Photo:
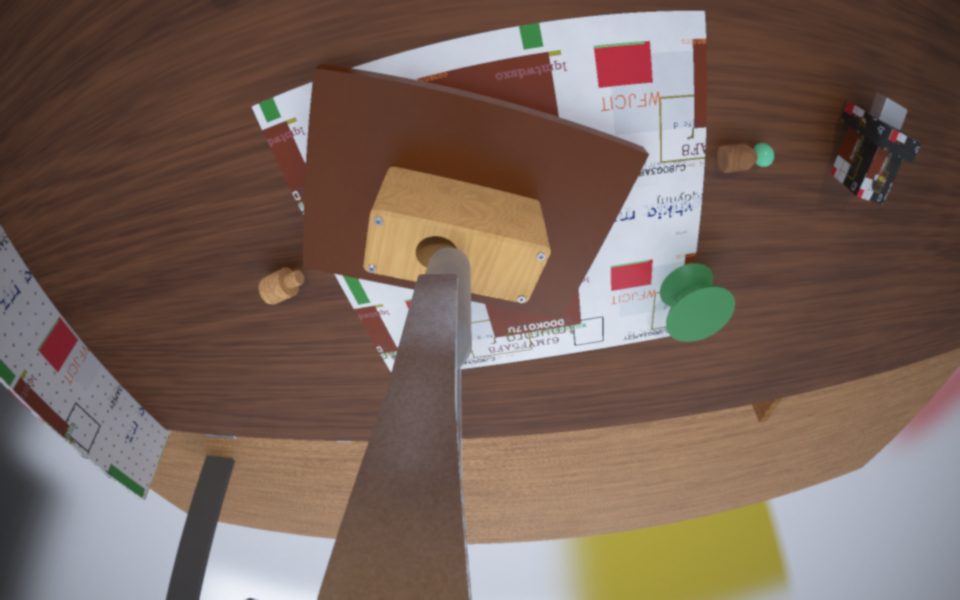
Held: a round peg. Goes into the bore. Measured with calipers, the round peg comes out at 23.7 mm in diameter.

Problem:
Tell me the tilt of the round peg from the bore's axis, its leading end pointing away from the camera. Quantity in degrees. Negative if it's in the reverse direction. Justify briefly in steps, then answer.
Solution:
If it were straight, the round peg would be seen about 39° from end-on
It's seen about 15° from end-on
Its back end leans 39 - 15 = 24° toward the camera, so its leading end points away from the camera
Answer: 24

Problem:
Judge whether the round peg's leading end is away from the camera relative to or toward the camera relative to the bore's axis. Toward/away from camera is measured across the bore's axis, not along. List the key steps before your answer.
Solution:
Leading end at (449,267), bore at (436,253)
Gap along the axis ≈ 4.4 mm
Pushed straight in, it lands at (449,262)
Its miss has a component of 7.5 px away from the camera
Scale that way ≈ 1.4 px/mm
Offset = 7.5 / 1.4 = 5.4 mm
Answer: away

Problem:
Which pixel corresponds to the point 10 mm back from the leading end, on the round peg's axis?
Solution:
(448,272)

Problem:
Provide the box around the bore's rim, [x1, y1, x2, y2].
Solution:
[415, 236, 457, 270]

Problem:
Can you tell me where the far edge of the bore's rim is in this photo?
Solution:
(435,270)

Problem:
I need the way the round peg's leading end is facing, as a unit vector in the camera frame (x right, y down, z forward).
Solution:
[-0.03, -0.33, 0.94]

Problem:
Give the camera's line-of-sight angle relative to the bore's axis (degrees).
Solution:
37

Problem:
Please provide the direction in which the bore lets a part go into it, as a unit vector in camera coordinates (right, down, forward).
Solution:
[0.00, -0.68, 0.73]

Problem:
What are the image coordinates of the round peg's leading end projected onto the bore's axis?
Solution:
(436,258)

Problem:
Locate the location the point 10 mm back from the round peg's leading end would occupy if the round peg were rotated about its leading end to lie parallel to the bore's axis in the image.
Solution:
(448,278)
